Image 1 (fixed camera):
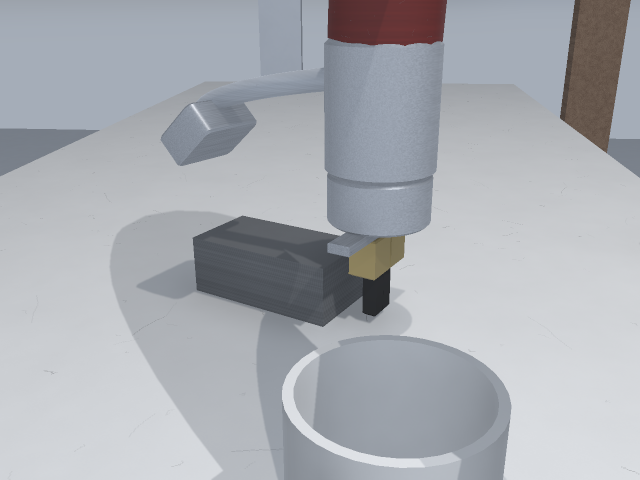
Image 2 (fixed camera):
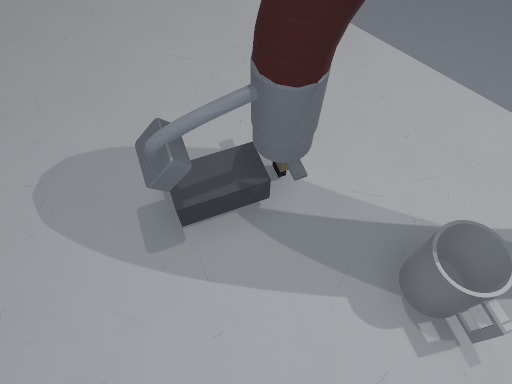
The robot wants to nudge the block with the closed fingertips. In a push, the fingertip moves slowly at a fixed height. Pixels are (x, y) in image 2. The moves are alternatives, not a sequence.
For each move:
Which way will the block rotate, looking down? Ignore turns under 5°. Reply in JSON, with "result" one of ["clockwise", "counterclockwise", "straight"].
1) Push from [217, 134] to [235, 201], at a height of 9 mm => {"result": "clockwise"}
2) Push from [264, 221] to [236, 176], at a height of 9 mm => {"result": "counterclockwise"}
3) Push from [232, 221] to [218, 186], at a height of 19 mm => {"result": "straight"}
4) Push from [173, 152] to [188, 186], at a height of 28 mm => {"result": "counterclockwise"}
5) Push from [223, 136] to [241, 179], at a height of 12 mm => {"result": "clockwise"}
